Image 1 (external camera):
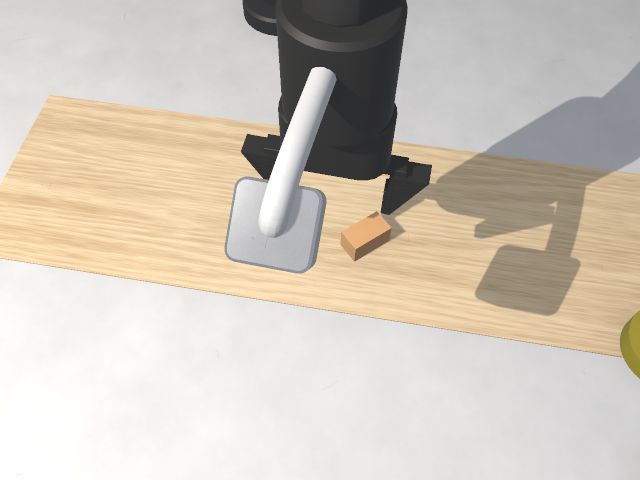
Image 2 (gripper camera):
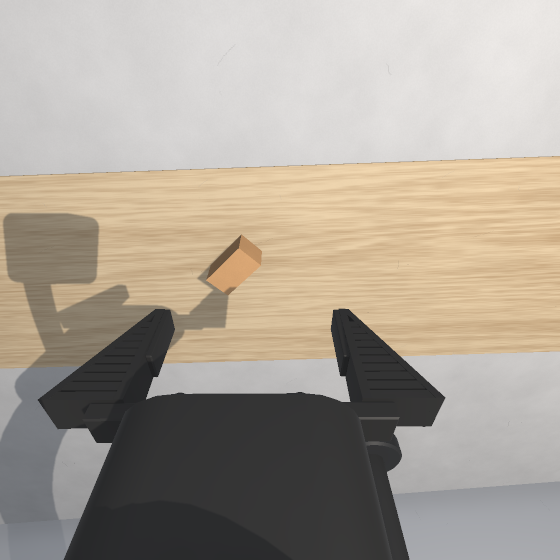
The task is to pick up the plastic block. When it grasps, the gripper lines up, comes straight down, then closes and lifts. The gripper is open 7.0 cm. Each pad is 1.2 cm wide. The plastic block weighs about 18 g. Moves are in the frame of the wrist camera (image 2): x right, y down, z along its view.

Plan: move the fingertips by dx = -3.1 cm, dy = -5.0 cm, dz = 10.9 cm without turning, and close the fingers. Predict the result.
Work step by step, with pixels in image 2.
Open fingertips: (179, 237) and (269, 238)
Their height above the table: 0.7 cm
Way in: clear.
The fingers overlap it by 1.5 cm from their tips.
They only catch its edge, so the first finger pushes it aside.
Answer: A finger catches its edge, and pushes it aside.
